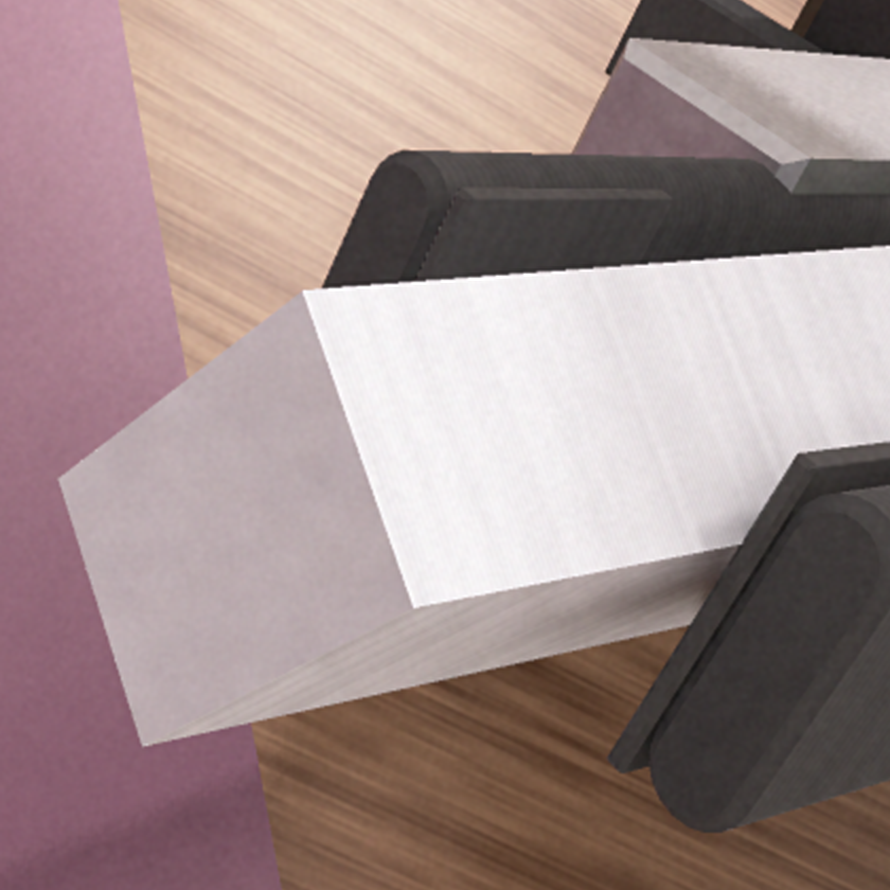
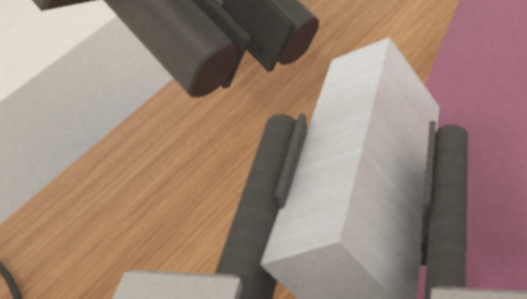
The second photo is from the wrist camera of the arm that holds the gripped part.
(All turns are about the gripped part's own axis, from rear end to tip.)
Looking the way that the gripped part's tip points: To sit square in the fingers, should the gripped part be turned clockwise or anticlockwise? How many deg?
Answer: 31° clockwise
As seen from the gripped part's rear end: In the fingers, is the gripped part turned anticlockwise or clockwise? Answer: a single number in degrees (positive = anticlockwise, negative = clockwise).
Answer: 31
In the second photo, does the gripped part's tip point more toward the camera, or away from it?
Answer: Away
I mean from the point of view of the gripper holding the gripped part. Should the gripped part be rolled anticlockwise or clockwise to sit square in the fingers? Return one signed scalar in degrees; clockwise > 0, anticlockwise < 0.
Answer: 31
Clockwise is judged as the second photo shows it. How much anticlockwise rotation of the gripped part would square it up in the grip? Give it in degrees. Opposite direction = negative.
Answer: -31
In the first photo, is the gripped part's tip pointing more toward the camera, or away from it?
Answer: Toward
